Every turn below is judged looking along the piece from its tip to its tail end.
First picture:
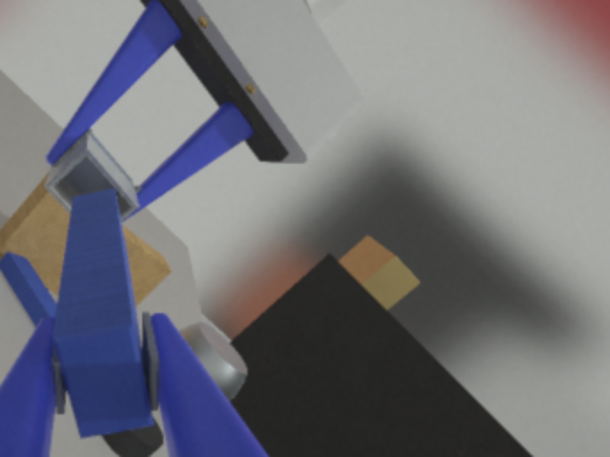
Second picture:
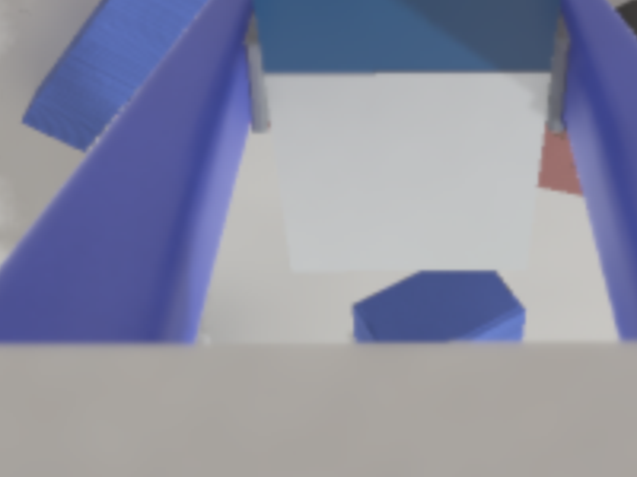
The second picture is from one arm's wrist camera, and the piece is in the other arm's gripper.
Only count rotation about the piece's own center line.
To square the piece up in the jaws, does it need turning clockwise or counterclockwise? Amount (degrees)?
10 degrees counterclockwise
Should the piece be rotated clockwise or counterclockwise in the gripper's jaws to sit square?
counterclockwise
